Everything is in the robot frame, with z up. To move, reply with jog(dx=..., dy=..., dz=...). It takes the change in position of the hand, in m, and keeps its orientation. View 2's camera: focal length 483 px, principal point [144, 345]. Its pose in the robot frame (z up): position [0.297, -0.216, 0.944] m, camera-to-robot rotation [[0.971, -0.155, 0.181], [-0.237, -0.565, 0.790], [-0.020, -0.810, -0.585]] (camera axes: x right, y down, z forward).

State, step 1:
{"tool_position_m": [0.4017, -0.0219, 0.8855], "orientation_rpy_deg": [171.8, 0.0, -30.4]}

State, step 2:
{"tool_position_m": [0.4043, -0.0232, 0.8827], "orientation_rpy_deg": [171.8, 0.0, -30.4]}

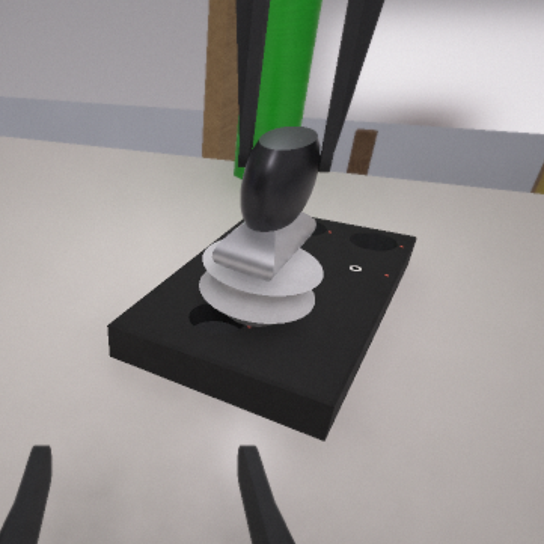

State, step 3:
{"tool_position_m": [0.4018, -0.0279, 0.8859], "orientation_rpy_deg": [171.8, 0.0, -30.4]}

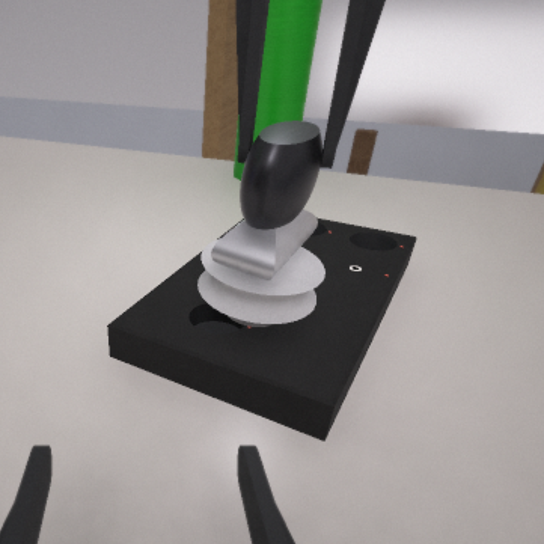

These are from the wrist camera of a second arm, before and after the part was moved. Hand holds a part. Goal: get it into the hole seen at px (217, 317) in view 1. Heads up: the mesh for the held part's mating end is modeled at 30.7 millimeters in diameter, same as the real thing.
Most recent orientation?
[171.8, 0.0, -30.4]
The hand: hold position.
jog(dx=0.0000, dy=0.0000, dz=0.0000)
